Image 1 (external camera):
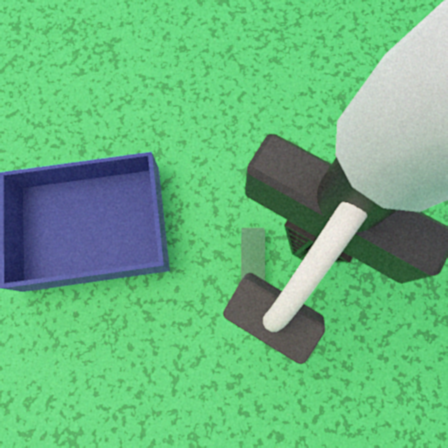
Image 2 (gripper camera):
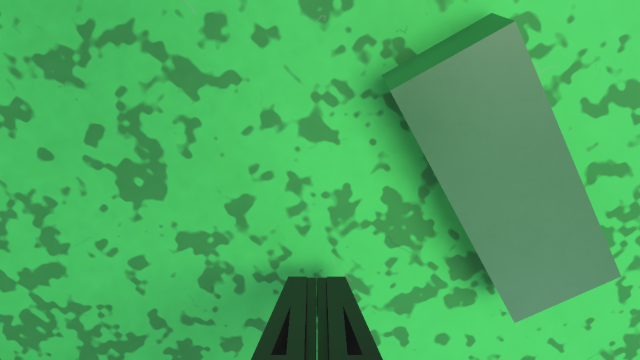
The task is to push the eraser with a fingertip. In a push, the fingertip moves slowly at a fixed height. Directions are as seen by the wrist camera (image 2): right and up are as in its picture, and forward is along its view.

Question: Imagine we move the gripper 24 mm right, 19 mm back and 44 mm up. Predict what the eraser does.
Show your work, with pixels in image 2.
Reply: The push goes from (316, 295) to (445, 84).
In image 2, it goes mostly up.
The center of mass is at (503, 177). Projected to the push's height, it's at (506, 181).
The push's line passes left of the center of mass.
Pushing up, left of the center of mass, turns it clockwise.
Answer: It slides, and turns clockwise by about 25° (seen from above).
